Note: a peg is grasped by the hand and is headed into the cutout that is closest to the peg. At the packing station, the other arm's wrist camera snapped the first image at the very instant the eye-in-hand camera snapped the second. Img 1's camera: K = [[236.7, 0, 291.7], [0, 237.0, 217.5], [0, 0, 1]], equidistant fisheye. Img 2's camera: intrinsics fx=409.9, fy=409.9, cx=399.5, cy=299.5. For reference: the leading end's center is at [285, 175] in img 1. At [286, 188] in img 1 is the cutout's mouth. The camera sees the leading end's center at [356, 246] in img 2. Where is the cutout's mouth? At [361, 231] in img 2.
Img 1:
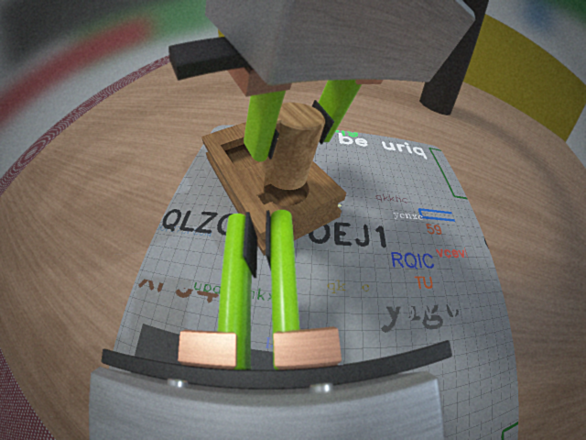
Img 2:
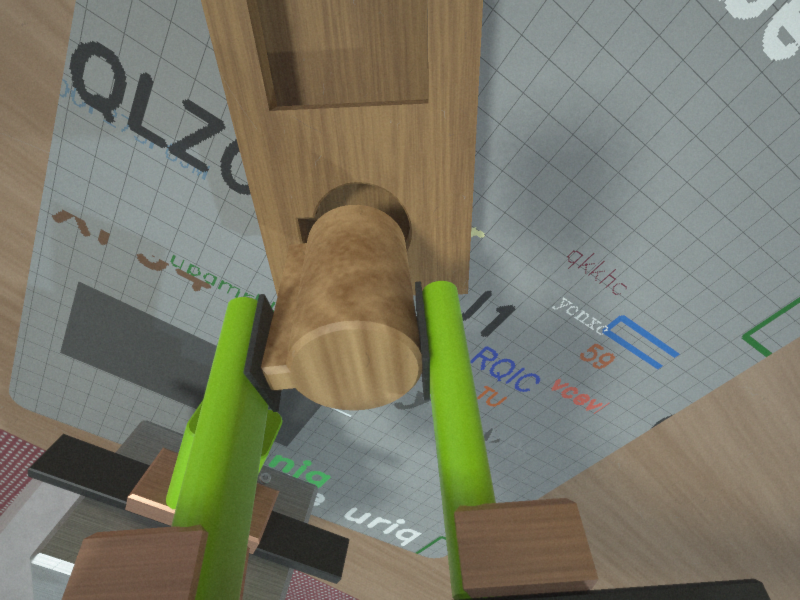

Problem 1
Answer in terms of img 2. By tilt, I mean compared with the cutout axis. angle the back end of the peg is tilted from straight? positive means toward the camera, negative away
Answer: -5°
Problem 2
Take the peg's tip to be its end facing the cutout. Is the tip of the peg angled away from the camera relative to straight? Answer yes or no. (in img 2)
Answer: no
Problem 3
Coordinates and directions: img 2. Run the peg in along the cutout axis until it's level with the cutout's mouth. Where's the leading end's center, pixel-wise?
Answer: [361, 229]
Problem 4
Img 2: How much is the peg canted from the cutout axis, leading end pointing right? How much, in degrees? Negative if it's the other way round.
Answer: -8
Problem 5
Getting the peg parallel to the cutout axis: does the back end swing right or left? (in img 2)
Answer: Left
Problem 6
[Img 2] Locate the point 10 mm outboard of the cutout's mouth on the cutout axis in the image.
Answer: [357, 245]
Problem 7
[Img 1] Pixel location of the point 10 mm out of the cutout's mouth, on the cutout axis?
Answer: [286, 178]
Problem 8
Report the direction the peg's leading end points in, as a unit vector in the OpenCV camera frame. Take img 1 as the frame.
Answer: [-0.17, 0.57, 0.80]
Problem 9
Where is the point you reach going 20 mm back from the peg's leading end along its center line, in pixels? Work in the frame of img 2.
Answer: [356, 290]
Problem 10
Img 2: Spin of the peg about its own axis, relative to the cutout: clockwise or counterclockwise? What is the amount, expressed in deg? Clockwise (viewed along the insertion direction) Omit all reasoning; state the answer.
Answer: 1° counterclockwise
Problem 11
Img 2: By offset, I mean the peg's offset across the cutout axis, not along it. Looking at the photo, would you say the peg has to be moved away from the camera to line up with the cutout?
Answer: Yes
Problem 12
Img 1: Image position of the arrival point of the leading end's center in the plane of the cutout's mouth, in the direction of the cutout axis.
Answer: [285, 188]
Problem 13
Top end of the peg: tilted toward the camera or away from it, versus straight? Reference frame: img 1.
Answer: Toward
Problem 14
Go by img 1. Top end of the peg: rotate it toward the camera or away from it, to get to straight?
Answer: Away
